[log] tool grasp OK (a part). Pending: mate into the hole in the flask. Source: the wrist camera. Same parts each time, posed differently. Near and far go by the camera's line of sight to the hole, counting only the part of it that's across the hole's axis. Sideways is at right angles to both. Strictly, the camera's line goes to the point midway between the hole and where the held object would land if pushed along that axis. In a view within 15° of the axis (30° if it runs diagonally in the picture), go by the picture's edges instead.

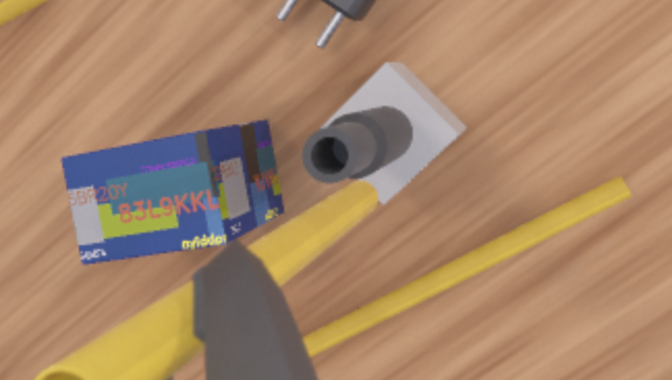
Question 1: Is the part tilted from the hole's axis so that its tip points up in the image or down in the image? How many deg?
1 degree up
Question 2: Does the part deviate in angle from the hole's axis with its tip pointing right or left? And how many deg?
1 degree right
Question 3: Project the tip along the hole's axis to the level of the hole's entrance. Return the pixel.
(363,195)

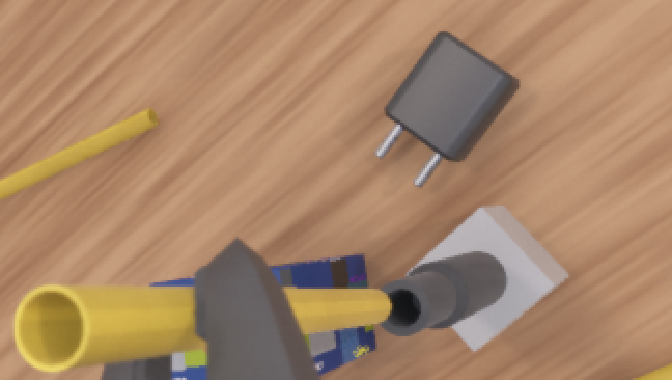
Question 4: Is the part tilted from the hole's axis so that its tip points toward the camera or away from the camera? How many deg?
7 degrees away
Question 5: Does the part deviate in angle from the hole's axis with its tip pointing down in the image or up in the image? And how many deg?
3 degrees down
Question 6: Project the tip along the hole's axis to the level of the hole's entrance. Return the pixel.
(378,304)

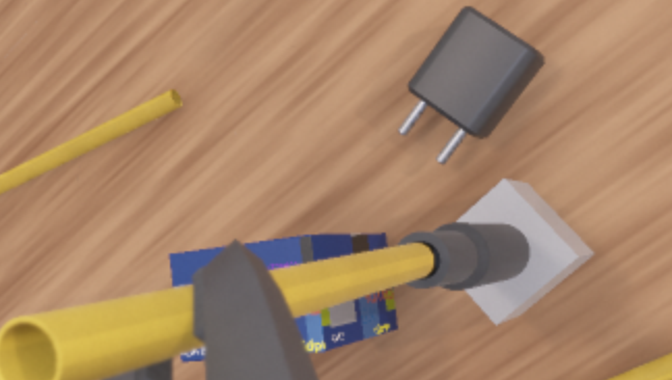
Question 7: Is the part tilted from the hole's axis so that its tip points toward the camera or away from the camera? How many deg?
2 degrees away
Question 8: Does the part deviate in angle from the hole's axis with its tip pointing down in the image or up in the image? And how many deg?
2 degrees up
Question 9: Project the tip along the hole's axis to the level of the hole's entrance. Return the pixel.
(420,260)

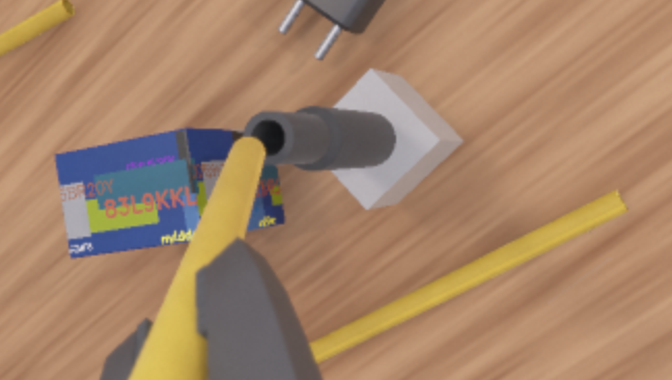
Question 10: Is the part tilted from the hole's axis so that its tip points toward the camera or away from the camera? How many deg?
19 degrees away
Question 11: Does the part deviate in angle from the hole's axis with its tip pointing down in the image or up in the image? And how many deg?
10 degrees up
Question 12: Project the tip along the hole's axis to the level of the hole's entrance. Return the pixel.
(261,153)

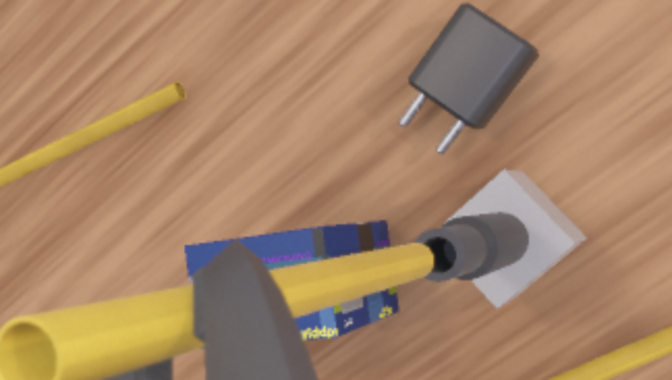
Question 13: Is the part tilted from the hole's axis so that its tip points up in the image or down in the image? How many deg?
0 degrees
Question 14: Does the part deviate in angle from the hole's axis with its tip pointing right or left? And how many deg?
0 degrees
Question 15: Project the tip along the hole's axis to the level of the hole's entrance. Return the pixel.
(437,255)

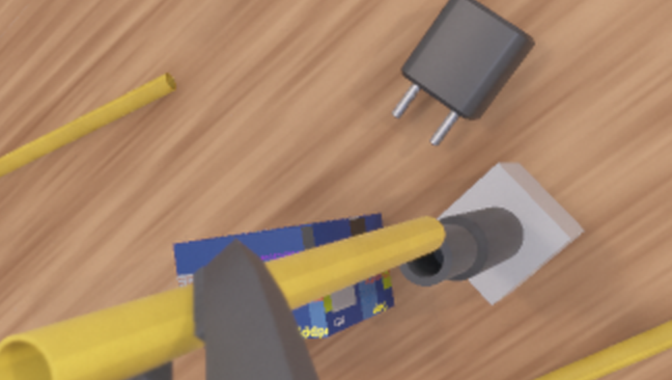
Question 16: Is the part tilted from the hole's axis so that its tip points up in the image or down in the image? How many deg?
2 degrees up
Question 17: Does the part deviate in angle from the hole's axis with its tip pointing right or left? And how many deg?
1 degree right
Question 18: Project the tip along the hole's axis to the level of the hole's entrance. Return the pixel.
(440,230)
